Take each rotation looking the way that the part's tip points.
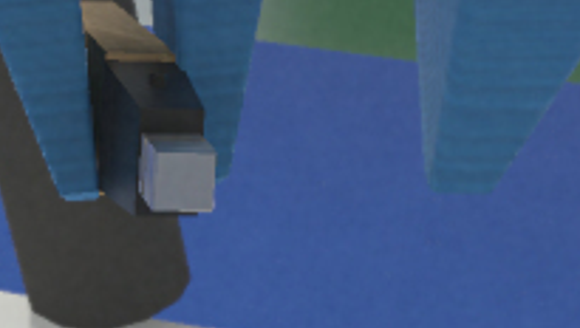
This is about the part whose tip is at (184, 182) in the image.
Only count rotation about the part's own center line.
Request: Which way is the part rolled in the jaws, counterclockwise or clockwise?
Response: counterclockwise
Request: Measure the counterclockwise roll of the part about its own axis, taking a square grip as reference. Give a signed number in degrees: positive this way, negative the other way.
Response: 8
